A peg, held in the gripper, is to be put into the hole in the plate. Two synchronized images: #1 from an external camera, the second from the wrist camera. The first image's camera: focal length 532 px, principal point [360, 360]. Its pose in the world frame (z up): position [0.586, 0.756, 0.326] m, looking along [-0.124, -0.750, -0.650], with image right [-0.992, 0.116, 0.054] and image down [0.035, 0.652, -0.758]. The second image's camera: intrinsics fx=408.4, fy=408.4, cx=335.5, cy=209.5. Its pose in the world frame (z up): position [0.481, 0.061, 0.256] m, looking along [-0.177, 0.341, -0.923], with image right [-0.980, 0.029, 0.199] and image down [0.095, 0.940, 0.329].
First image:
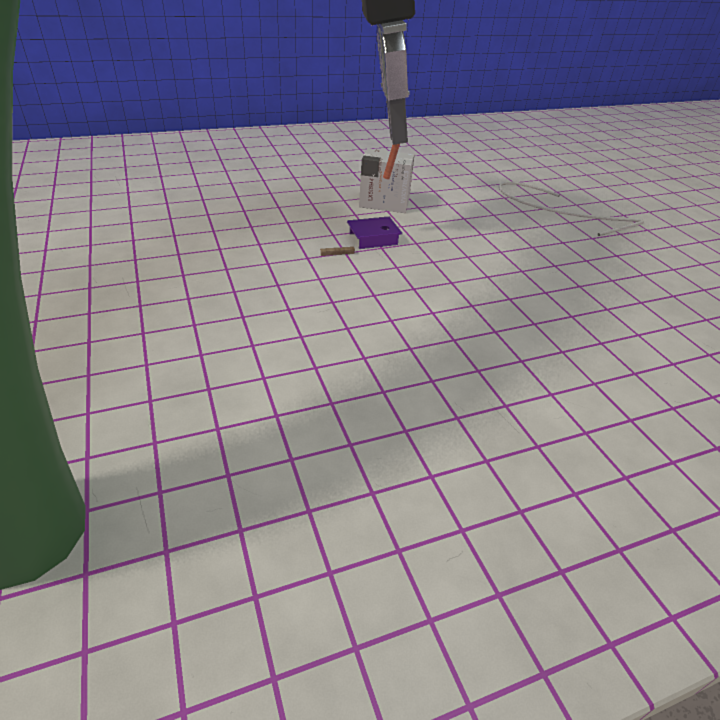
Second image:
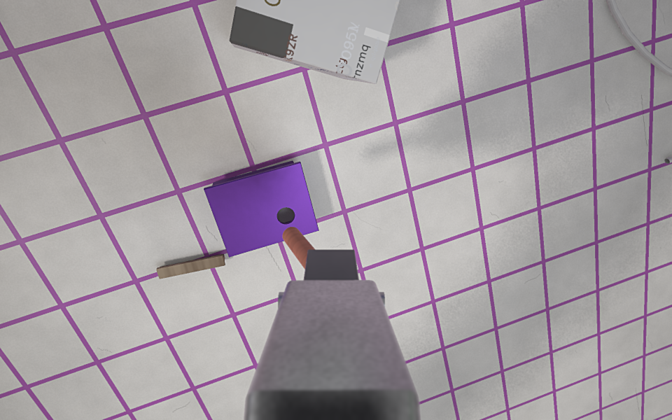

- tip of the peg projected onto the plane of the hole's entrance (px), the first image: [382, 223]
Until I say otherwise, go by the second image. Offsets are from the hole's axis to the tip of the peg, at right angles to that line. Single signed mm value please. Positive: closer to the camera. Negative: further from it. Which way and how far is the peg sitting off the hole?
12.3
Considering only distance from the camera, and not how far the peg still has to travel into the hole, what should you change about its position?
Move it farther from the camera
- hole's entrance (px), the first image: [385, 227]
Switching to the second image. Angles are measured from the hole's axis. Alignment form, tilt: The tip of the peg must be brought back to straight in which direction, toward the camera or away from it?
The tip must be brought back 3.0° away from the camera.
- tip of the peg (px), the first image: [386, 177]
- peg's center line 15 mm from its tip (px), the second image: [301, 247]
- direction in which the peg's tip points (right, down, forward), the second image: [-0.39, -0.32, 0.86]
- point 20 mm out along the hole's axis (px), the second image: [288, 227]
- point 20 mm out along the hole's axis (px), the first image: [386, 212]
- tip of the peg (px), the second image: [291, 235]
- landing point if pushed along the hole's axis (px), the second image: [281, 197]
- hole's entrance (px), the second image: [285, 215]
